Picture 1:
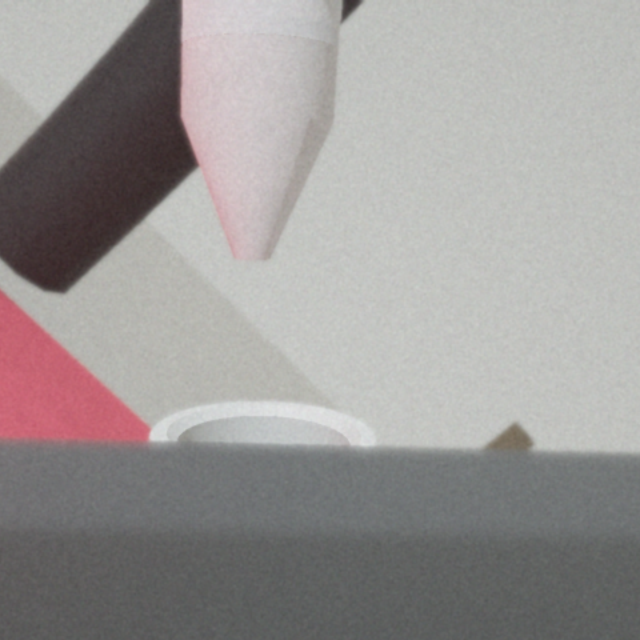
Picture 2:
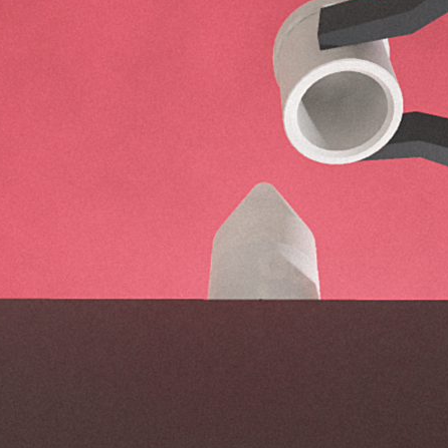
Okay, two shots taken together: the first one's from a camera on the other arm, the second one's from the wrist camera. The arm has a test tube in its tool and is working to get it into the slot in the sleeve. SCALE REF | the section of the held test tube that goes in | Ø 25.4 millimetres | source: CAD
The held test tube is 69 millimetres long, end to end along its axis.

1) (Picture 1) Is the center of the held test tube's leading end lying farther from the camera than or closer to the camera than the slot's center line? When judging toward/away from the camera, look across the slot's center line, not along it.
farther

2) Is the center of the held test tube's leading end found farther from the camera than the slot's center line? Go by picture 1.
yes

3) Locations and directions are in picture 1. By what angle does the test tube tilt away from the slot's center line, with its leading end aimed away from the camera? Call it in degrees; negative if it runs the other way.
-1

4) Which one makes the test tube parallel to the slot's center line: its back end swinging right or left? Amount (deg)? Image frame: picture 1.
left, 1 degree

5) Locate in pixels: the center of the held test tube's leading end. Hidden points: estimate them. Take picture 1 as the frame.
(252, 259)

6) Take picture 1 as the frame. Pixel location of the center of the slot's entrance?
(263, 432)

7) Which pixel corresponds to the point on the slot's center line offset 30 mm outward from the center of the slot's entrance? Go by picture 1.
(268, 230)

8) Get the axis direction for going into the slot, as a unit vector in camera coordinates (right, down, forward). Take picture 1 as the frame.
[-0.02, 0.96, 0.28]

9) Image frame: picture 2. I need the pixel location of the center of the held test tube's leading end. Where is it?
(264, 191)

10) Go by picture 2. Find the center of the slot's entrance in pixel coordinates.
(342, 116)

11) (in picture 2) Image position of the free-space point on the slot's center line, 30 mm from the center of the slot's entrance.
(356, 180)

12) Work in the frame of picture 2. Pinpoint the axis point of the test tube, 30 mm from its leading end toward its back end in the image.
(263, 269)

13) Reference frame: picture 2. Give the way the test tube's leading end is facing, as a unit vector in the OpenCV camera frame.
[0.02, -0.72, 0.69]

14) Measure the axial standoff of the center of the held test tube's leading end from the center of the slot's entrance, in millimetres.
23 mm

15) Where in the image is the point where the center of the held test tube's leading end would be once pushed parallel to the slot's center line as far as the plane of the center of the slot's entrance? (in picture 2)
(261, 142)

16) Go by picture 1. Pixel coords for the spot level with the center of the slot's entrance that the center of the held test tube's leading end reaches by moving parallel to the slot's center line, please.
(249, 388)
